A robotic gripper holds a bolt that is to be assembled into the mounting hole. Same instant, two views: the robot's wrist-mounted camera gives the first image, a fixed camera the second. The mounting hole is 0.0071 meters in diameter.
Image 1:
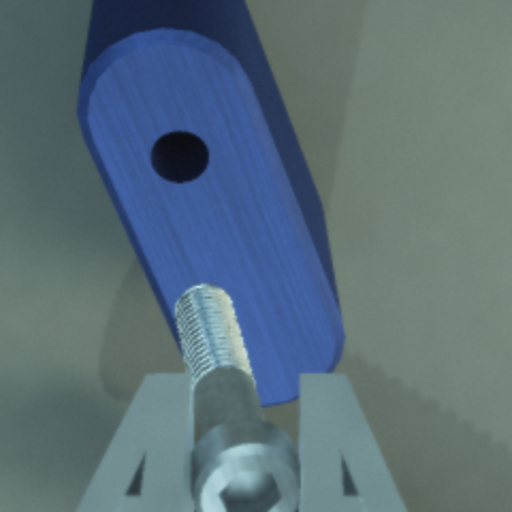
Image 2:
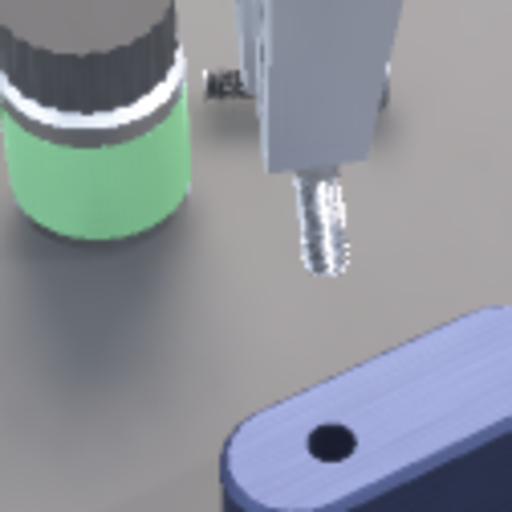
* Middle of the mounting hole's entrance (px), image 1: (179, 157)
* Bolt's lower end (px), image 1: (203, 308)
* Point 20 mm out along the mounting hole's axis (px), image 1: (179, 241)
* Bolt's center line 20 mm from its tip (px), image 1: (231, 422)
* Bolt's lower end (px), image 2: (326, 263)
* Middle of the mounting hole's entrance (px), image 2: (331, 442)
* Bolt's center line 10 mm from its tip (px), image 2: (320, 202)
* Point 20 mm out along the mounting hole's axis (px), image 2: (330, 345)
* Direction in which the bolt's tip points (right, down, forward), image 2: [0.05, 0.61, 0.79]
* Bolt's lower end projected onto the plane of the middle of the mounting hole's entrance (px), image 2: (328, 429)
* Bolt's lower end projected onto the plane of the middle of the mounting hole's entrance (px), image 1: (200, 157)

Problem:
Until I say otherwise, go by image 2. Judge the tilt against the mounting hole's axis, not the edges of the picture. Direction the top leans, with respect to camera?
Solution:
Away from the camera.

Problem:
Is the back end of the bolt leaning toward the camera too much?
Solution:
No

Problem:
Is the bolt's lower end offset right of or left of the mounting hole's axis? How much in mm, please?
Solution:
Left, 0.4 mm

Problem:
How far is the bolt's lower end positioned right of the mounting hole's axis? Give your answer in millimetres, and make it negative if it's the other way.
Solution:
-0.4

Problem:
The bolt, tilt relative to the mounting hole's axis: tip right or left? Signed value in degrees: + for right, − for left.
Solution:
4.0

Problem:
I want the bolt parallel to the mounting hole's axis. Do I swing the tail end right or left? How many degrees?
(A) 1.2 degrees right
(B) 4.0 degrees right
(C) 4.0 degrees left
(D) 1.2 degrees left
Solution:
B

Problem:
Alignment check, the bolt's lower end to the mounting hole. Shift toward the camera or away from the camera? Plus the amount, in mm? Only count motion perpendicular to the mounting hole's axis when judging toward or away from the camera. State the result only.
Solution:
Toward, 2.4 mm

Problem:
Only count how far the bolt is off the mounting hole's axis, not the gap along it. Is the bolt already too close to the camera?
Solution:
No
